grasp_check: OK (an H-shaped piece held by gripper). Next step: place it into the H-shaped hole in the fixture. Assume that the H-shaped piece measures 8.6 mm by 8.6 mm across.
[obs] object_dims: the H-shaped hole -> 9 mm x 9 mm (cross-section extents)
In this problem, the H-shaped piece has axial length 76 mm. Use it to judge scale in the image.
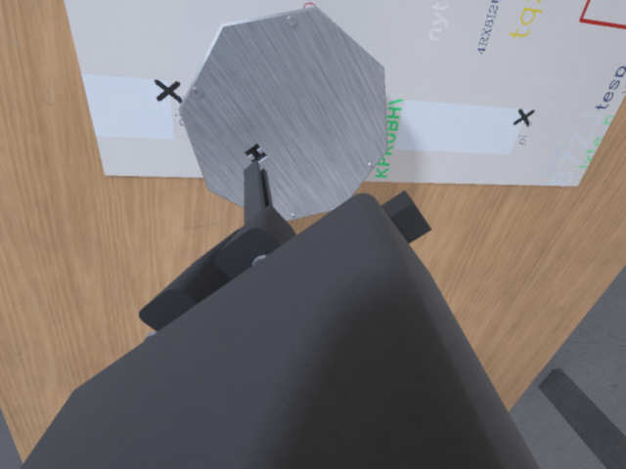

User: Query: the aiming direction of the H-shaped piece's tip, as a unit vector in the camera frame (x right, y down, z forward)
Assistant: [-0.19, -0.51, 0.84]

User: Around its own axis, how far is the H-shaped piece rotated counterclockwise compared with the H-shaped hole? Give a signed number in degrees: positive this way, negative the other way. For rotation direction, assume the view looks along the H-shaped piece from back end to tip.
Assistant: +6

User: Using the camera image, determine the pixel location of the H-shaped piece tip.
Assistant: [255, 170]

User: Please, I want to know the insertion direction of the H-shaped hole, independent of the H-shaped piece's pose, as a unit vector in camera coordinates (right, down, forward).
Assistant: [-0.19, -0.51, 0.84]

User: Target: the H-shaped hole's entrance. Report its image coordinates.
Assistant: [256, 154]

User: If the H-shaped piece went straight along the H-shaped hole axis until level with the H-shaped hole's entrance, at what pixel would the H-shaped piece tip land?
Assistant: [254, 159]

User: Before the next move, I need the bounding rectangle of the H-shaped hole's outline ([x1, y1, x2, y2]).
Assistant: [245, 144, 266, 164]

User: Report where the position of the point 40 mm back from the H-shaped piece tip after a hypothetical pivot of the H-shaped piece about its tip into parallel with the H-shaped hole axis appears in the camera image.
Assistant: [258, 202]

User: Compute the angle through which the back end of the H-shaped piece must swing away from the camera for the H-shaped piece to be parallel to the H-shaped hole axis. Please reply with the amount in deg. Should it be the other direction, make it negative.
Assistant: 0

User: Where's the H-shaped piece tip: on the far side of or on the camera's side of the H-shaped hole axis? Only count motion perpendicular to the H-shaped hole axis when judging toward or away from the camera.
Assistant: Far side

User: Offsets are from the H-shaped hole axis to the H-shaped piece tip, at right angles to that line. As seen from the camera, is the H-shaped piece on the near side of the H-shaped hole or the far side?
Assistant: far
